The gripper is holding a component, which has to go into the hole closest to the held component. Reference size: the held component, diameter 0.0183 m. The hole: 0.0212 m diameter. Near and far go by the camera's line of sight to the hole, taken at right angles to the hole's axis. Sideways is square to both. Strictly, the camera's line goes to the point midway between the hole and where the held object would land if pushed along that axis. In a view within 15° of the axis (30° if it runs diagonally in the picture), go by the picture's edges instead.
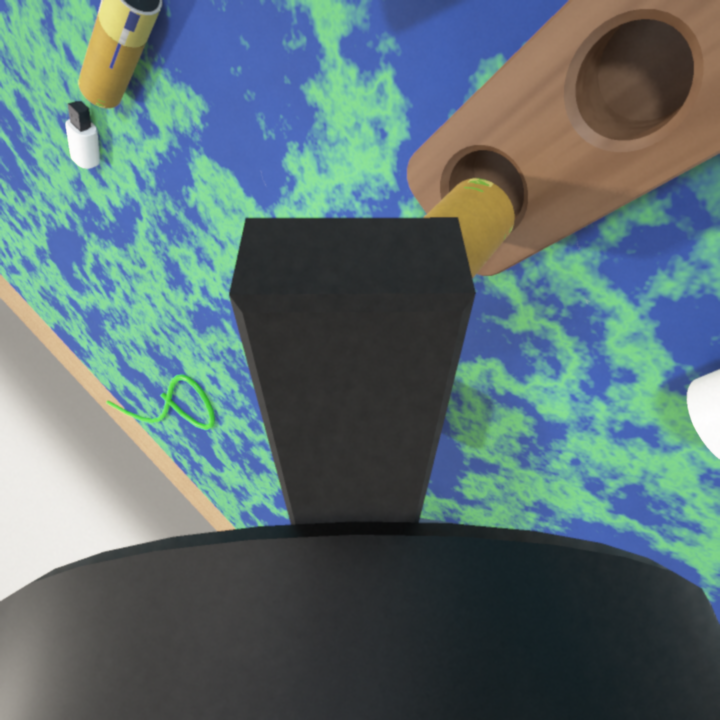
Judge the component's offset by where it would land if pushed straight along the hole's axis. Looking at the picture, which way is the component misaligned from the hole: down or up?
Down
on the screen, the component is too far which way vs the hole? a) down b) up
a
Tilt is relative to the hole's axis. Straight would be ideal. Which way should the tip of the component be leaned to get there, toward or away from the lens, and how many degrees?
Away from the lens, 3°
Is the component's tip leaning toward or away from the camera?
It's leaning toward the camera.
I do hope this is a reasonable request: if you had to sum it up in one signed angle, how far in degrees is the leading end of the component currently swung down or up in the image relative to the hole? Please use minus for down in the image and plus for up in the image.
+4°
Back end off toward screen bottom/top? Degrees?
Toward screen bottom, 4°
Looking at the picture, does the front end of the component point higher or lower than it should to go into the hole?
higher
